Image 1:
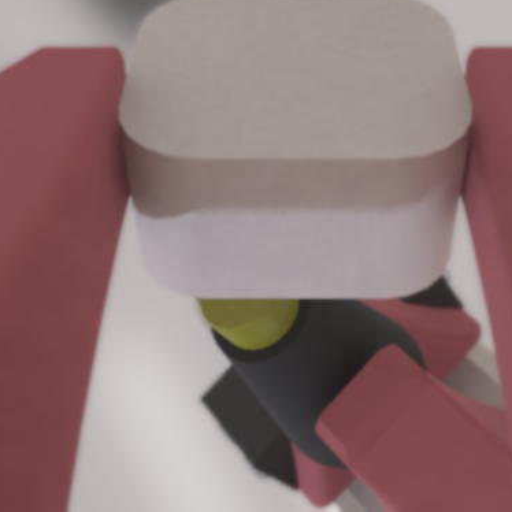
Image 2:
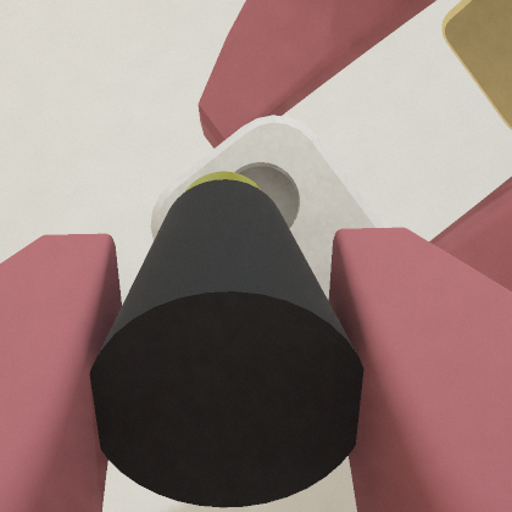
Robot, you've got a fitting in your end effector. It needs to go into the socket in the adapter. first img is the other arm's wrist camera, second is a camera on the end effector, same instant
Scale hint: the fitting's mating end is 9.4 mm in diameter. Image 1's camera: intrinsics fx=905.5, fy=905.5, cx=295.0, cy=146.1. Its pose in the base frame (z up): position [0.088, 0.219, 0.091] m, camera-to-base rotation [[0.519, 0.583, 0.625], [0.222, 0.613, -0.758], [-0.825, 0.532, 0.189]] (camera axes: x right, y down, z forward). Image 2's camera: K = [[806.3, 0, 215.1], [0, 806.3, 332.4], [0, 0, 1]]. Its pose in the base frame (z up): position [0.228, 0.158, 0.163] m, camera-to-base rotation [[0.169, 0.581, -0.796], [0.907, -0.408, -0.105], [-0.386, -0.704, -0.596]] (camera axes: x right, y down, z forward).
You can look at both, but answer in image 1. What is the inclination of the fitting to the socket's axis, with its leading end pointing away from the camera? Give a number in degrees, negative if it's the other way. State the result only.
-14
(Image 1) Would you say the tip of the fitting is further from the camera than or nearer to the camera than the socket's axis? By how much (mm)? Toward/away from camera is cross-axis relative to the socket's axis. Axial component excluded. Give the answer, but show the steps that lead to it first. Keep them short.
Leading end at (236, 287), socket at (240, 221)
Gap along the axis ≈ 13.3 mm
Pushed straight in, it lands at (230, 193)
Its miss has a component of 28.8 px further from the camera
Scale that way ≈ 7.27 px/mm
Offset = 28.8 / 7.27 = 4.0 mm
So: 4.0 mm further
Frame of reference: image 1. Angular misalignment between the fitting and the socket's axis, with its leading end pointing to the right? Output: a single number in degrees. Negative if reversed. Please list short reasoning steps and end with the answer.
Leading end at (236, 287)
30 mm back along its center line: (344, 381)
If it were straight, that would be at (246, 450)
The difference has a component of 103.6 px to the right
At about 7.86 px/mm, that's 103.6 / 7.86 = 13.2 mm
Its rear end leans asin(13.2 / 30) = 26° that way, so its leading end points to the left
So: -26
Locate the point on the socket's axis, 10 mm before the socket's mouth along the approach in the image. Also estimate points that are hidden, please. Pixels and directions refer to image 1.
(244, 294)
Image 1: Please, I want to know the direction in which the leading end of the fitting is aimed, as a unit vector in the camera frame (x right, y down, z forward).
[-0.42, -0.52, -0.74]
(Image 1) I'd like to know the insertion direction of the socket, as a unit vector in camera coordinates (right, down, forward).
[0.00, -0.78, -0.63]
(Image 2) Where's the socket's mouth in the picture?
(260, 202)
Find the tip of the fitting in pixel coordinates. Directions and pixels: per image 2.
(223, 210)
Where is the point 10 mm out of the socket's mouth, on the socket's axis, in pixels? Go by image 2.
(259, 198)
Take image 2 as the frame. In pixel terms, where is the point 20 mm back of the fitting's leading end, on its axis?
(225, 318)
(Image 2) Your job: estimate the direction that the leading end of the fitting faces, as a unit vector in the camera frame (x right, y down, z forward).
[0.00, -0.58, 0.81]
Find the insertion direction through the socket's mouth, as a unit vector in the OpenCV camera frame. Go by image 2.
[0.06, -0.12, 0.99]
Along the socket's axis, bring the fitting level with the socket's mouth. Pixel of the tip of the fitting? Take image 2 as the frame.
(229, 214)
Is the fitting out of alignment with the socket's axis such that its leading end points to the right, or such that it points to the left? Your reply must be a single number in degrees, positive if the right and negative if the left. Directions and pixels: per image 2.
-3
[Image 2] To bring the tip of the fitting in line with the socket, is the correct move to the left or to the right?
Right
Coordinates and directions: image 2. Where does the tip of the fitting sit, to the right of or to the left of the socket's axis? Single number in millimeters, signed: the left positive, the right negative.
3.8
